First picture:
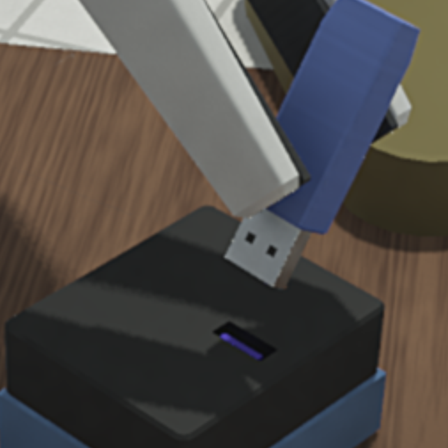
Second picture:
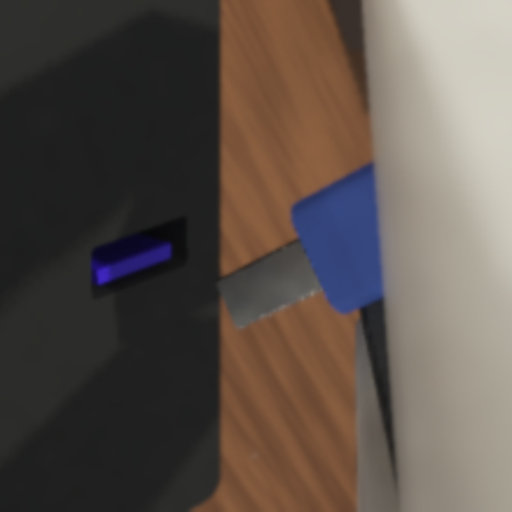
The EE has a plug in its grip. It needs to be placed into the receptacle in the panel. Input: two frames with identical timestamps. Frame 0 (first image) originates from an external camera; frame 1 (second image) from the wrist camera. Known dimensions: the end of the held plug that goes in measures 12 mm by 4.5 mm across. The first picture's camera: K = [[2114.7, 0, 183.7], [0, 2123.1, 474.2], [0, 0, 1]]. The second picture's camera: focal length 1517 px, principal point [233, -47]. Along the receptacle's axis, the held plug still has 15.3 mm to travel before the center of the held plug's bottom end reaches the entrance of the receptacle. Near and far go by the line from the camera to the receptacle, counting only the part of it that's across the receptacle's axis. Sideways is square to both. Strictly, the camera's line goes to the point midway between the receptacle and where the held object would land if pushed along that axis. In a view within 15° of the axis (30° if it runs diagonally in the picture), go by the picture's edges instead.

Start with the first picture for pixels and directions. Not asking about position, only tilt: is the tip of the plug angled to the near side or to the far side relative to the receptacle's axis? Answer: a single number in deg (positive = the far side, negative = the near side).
-26

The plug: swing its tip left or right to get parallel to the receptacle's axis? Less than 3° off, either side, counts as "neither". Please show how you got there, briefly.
Tip at [254, 273]
50 mm back along its center line: [376, 20]
If it were straight, that would be at [268, 30]
The difference has a component of 110.2 px right
At about 5.82 px/mm, that's 110.2 / 5.82 = 18.9 mm
Its tail end leans asin(18.9 / 50) = 22° that way, so its tip points left
Answer: Right

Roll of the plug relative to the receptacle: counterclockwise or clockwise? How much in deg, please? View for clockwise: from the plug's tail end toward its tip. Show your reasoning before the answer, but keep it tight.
Across its tip, its midline runs from [230, 259] to [278, 288]
Matched to the receptacle, that would run from [230, 259] to [278, 288]
So it's rolled about 0°
Answer: 0°
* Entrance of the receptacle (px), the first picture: [244, 340]
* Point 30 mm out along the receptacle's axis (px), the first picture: [252, 207]
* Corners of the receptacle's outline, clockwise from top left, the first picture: [211, 332], [229, 320], [278, 349], [260, 361]
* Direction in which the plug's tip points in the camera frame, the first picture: [-0.42, 0.87, 0.26]
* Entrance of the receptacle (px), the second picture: [141, 256]
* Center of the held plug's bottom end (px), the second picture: [268, 286]
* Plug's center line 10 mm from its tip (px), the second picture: [347, 247]
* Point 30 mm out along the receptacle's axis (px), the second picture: [402, 344]
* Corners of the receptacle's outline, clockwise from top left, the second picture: [91, 248], [187, 214], [187, 264], [91, 301]
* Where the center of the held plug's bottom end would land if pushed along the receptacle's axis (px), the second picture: [145, 246]
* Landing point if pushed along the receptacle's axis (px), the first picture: [250, 340]

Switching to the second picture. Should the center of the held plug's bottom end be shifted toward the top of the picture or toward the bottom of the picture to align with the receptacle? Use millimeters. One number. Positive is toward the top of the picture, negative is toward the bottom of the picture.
-1.1

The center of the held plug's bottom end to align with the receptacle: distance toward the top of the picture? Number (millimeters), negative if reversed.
-1.1

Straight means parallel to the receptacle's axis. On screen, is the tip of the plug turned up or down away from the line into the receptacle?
down

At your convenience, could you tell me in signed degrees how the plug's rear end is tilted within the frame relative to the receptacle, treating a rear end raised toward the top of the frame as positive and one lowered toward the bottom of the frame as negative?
+30°
